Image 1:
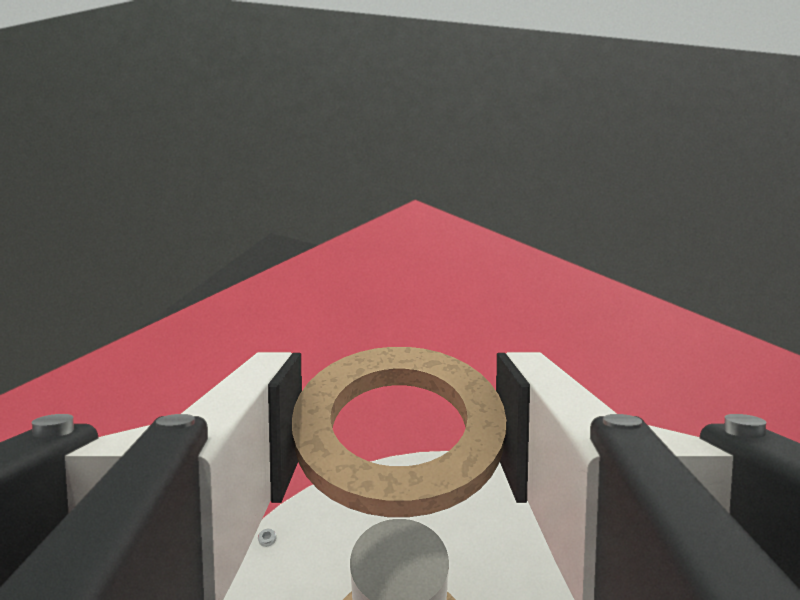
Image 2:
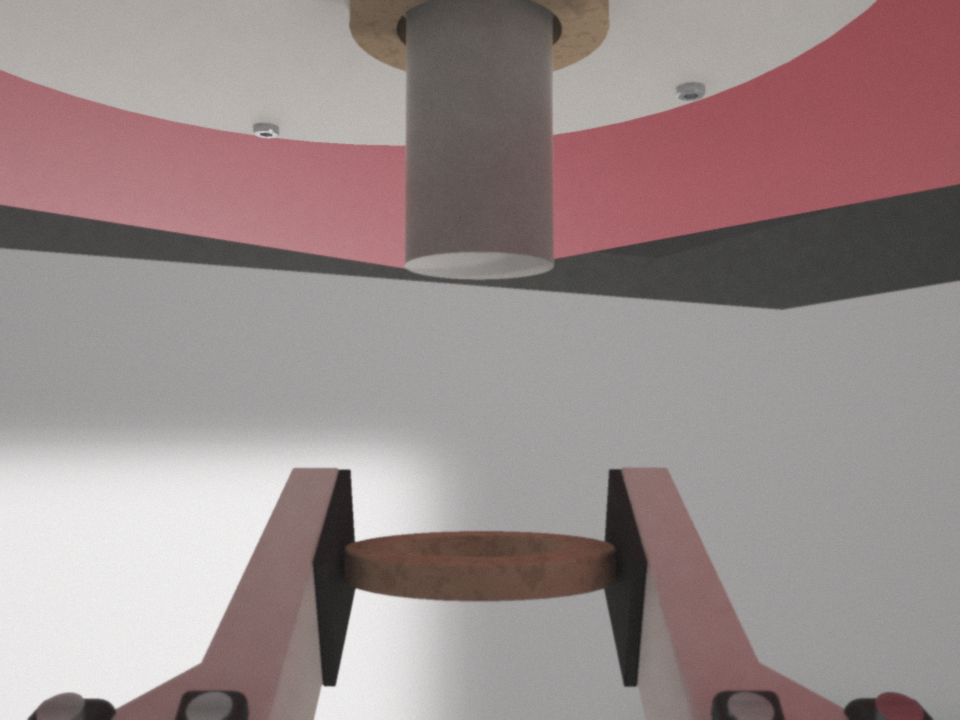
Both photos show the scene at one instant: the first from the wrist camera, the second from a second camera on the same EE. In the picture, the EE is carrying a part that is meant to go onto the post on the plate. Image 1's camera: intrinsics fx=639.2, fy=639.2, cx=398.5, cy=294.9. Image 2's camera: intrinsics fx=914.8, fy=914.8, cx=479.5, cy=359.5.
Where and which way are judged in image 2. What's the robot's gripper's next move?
It's lined up and straight, so push it straight on.
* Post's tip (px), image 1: (399, 560)
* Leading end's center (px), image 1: (399, 430)
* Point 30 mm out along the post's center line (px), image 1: (399, 474)
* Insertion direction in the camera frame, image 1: [0.00, 0.83, 0.56]
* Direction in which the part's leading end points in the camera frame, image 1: [0.00, 0.83, 0.56]
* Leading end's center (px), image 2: (479, 545)
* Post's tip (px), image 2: (479, 266)
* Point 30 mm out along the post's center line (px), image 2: (479, 460)
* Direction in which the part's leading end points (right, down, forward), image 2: [0.00, -1.00, 0.08]
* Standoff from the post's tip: 42.7 mm
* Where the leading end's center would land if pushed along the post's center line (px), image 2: (479, 266)
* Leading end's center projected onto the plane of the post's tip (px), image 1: (399, 560)
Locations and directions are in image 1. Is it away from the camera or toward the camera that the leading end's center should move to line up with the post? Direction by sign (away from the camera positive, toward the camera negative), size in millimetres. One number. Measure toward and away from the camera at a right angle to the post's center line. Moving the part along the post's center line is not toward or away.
-0.1
